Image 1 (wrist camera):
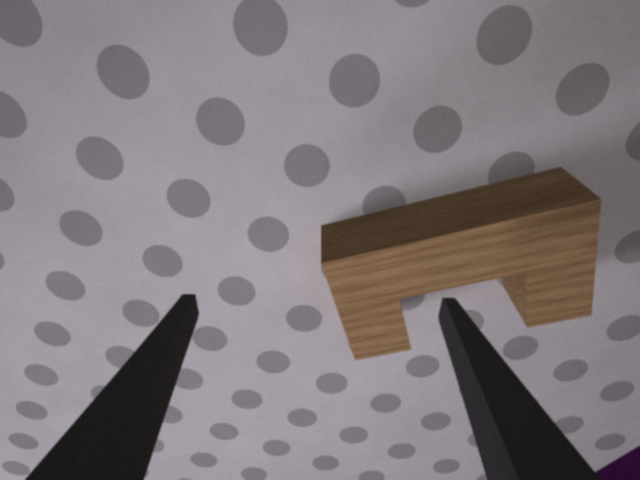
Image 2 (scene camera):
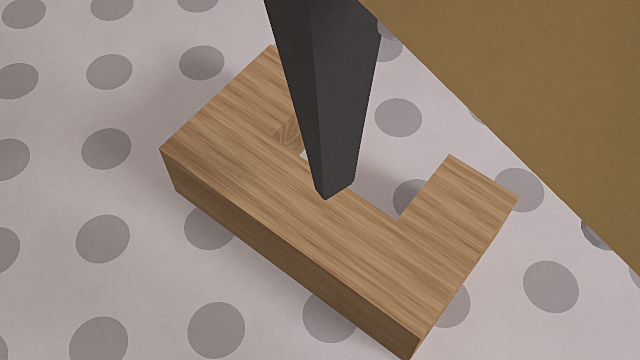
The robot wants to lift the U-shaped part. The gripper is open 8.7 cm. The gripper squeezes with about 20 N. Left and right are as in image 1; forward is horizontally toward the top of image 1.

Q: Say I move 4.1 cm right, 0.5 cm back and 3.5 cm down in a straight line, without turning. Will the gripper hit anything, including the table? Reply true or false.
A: true
